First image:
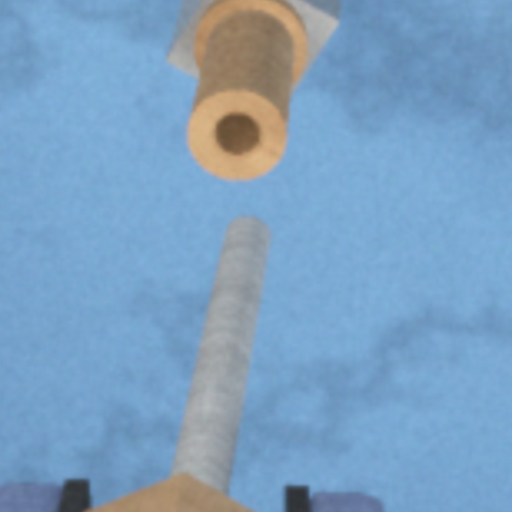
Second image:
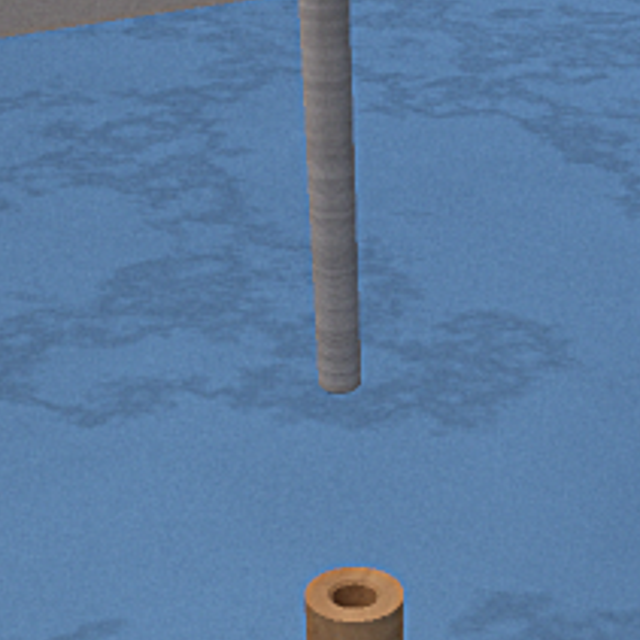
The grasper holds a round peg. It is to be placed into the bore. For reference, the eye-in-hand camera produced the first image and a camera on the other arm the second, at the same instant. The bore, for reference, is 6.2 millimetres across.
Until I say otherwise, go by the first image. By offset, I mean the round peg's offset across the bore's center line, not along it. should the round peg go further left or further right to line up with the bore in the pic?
further left
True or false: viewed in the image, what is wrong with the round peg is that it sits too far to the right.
True
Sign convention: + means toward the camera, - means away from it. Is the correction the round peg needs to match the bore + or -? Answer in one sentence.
The correction is -.
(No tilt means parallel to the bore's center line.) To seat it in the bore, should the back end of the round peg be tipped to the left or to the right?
right
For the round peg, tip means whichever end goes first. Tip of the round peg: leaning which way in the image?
Right
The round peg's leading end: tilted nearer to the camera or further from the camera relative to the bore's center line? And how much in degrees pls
Further, 1°
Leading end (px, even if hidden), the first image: [248, 234]
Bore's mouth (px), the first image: [237, 135]
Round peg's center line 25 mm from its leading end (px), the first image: [226, 347]
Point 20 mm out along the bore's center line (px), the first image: [226, 204]
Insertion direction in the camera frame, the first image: [0.05, -0.35, 0.93]
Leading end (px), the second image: [340, 385]
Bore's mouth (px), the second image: [354, 593]
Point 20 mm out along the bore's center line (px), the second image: [351, 461]
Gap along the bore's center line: 29.0 mm
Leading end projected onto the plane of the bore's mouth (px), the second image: [344, 581]
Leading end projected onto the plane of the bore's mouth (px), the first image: [261, 130]
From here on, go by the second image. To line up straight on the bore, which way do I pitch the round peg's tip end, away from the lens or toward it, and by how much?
Toward the lens, 2°
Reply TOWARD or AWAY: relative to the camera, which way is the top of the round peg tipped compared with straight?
TOWARD
